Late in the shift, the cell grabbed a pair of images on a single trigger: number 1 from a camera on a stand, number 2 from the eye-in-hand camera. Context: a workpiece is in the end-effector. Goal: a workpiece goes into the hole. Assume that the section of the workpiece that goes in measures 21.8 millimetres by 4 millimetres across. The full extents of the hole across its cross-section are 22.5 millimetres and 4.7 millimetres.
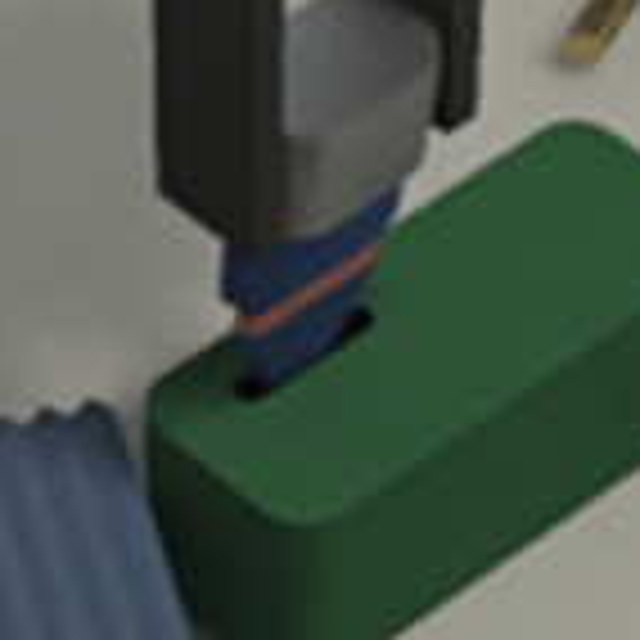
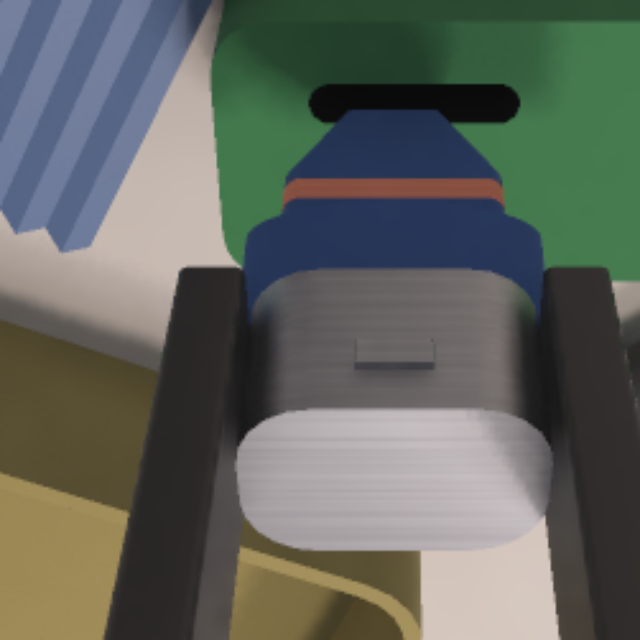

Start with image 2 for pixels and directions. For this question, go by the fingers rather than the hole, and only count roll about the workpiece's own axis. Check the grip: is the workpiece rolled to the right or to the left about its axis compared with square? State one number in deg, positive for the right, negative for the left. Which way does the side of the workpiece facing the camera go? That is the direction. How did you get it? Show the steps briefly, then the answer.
Across its tip, its midline runs from [345, 117] to [441, 117]
Square in the fingers, that would run from [345, 117] to [441, 117]
So it's rolled about 0°
=> 0
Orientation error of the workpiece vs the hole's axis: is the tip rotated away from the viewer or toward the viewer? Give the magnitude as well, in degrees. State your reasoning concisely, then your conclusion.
Tip at [393, 117]
50 mm back along its center line: [394, 464]
If it were straight, that would be at [393, 418]
The difference has a component of 48.4 px away from the viewer
At about 9.47 px/mm, that's 48.4 / 9.47 = 5.1 mm
Its rear end leans asin(5.1 / 50) = 6° that way, so its tip points toward the viewer
=> 6° toward
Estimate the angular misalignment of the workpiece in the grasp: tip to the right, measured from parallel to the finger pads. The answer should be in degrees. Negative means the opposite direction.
0
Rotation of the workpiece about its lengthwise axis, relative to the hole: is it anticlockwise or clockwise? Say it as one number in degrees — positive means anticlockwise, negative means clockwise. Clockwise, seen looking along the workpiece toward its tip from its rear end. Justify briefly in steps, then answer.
Across its tip, its midline runs from [345, 117] to [441, 117]
Matched to the hole, that would run from [345, 117] to [441, 117]
So it's rolled about 0°
=> 0
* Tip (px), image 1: [296, 361]
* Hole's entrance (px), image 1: [303, 354]
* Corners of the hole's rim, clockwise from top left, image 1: [224, 388], [356, 301], [382, 321], [250, 408]
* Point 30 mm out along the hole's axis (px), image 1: [305, 172]
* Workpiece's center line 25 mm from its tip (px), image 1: [312, 222]
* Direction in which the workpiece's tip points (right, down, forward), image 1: [-0.01, 0.57, 0.82]
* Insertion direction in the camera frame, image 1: [0.06, 0.63, 0.77]
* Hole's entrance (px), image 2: [414, 104]
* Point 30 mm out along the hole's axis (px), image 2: [418, 260]
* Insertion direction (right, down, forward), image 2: [0.00, -0.60, 0.80]
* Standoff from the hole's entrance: 1.0 mm
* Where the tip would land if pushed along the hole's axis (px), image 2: [393, 113]
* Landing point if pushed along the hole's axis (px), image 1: [296, 367]
